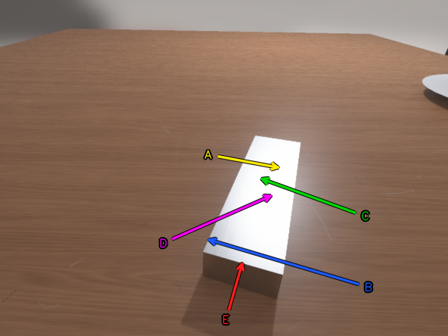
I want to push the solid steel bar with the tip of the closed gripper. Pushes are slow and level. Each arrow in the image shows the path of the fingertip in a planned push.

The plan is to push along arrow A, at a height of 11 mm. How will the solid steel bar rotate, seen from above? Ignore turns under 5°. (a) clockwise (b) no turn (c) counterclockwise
a
